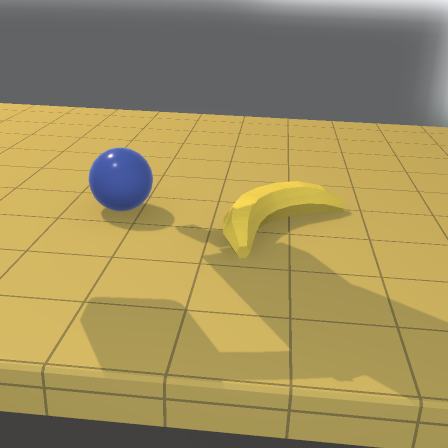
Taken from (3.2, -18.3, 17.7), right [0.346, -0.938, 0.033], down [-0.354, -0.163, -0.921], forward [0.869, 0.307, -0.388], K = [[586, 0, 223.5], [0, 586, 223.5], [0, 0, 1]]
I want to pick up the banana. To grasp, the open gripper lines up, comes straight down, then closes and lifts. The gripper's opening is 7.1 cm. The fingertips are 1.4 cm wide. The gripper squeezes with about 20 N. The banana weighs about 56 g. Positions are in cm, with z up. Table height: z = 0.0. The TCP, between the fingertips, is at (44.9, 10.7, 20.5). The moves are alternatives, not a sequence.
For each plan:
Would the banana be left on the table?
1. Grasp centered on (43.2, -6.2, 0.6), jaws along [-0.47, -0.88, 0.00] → No.
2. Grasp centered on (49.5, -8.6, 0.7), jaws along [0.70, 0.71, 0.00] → No.
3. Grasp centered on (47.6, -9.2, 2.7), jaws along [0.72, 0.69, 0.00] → Yes.
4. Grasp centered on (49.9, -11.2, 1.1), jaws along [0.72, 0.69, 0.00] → Yes.
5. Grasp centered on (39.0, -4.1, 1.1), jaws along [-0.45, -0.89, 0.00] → Yes.
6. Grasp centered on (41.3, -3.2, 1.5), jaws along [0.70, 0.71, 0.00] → Yes.
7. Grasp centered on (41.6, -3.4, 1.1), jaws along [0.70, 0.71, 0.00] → Yes.
